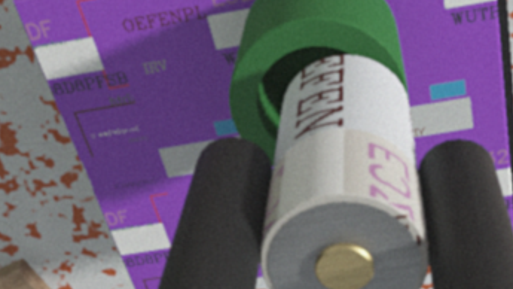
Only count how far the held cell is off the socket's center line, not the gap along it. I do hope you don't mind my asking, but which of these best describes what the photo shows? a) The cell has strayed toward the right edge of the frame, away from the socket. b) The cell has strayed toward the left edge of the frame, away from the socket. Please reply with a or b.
a
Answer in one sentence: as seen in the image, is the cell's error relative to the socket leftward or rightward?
Its error is rightward.
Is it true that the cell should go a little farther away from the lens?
Yes
